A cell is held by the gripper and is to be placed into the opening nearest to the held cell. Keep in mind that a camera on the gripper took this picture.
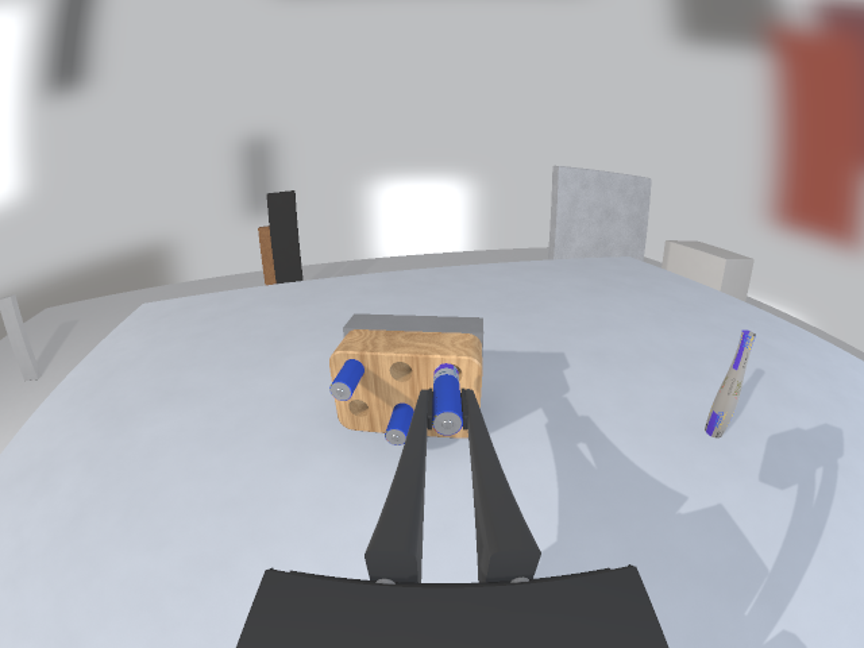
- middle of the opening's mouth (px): [450, 374]
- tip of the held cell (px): [446, 374]
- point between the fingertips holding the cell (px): [446, 394]
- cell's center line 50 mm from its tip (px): [447, 423]
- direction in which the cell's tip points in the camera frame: [0.02, -0.34, 0.94]
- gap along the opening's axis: 18.4 mm
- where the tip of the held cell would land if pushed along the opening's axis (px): [448, 359]
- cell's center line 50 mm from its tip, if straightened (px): [437, 427]

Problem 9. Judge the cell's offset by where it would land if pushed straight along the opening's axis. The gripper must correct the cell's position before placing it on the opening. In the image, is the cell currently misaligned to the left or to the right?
To the left

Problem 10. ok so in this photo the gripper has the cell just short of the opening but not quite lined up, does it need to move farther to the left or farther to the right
farther to the right

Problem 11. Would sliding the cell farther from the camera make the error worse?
No

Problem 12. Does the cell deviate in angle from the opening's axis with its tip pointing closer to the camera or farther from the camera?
farther

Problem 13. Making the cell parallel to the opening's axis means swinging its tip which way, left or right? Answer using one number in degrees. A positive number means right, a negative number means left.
5

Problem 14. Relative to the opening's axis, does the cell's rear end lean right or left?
right
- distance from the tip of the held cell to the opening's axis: 10.9 mm
